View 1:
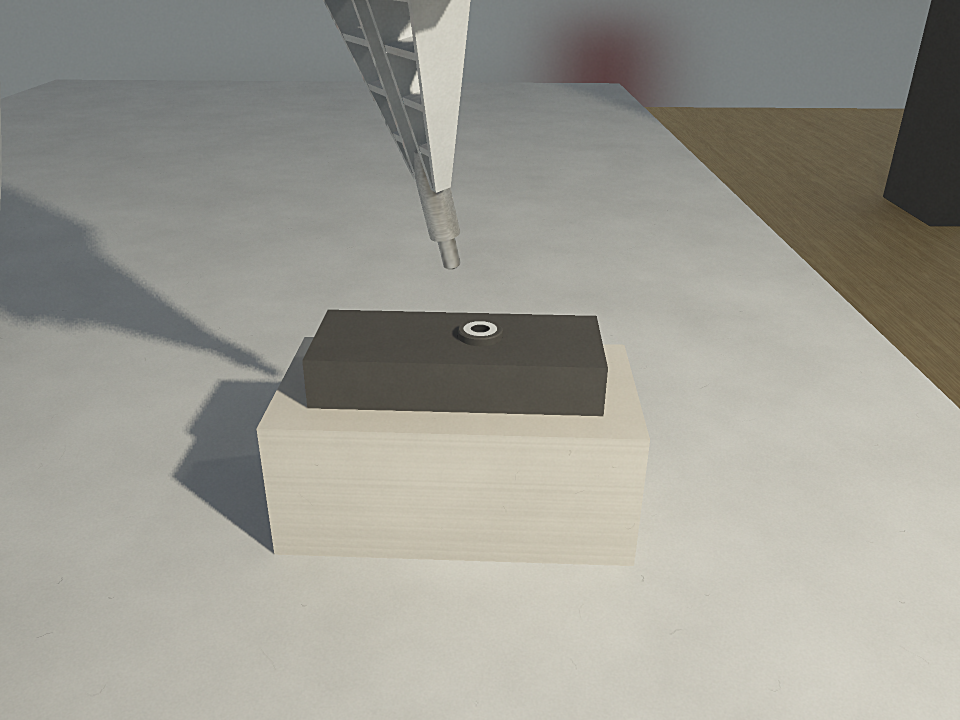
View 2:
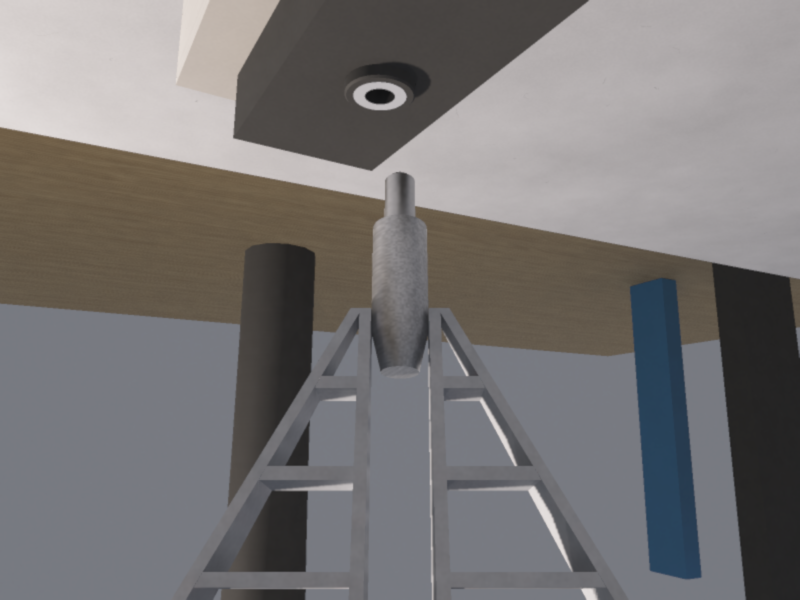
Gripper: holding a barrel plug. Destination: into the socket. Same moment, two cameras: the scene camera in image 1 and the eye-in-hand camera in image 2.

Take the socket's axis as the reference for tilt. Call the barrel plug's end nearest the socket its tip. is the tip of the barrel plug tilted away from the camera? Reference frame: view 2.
yes
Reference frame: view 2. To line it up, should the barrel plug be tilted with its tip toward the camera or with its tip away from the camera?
Tilt it 13° with its tip toward the camera.
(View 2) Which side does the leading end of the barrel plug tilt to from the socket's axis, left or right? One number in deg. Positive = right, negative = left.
0
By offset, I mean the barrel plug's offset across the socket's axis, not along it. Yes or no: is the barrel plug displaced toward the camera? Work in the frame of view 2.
Yes
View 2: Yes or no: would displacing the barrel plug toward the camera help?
No
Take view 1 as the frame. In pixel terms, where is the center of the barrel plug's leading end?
(452,266)
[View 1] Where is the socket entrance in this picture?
(480,328)
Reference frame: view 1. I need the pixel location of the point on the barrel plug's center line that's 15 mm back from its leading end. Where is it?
(442,222)
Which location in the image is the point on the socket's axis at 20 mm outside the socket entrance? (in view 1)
(480,270)
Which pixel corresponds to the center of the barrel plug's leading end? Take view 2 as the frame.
(399,178)
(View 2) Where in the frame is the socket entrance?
(379,96)
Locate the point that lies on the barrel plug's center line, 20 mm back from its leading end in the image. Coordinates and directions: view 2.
(399,274)
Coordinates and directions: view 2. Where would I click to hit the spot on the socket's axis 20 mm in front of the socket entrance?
(378,188)
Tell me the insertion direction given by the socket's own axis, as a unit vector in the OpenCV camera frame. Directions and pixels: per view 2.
[0.01, -0.98, 0.22]
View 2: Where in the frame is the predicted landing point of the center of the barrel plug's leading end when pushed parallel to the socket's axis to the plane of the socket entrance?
(400,75)
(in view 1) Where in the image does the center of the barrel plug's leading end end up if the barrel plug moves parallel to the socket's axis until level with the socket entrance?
(453,327)
